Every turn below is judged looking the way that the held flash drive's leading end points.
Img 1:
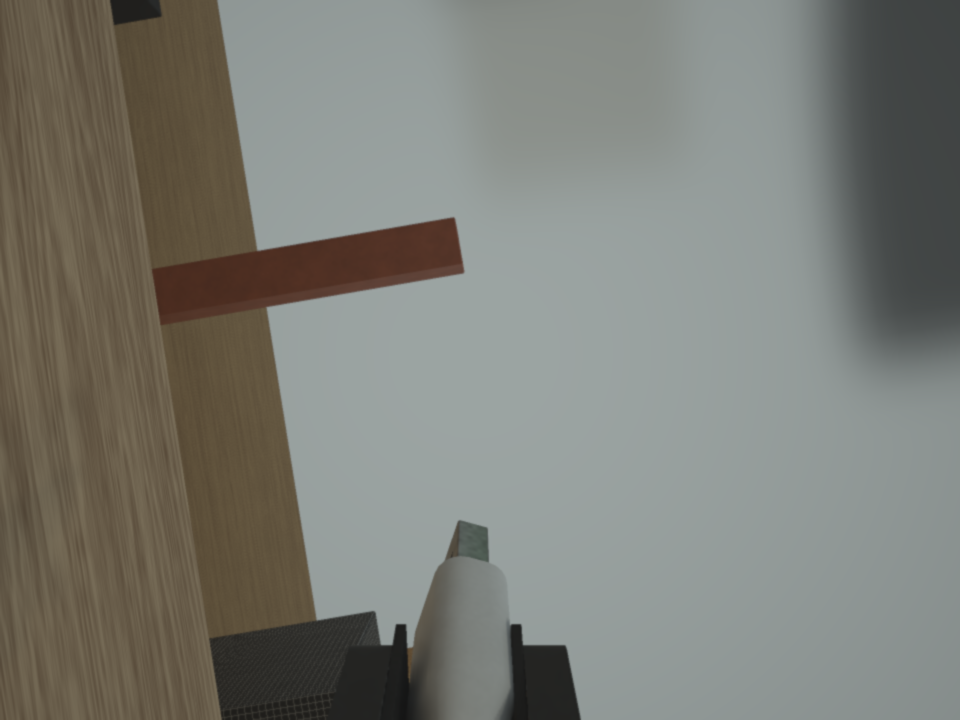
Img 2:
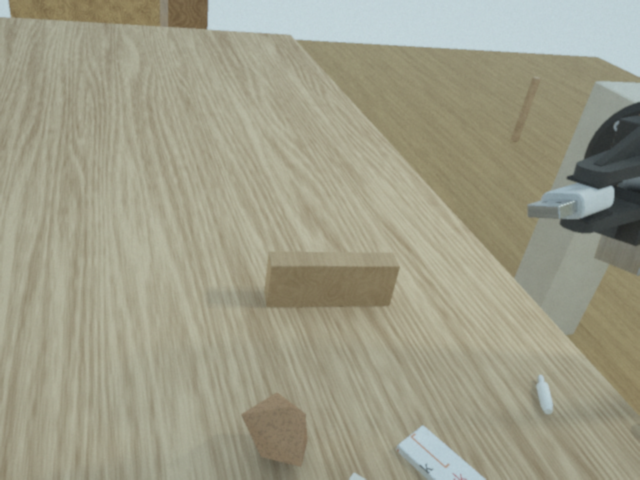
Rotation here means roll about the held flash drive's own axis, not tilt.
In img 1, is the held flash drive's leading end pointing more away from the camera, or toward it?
away
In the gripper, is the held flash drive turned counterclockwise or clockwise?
clockwise
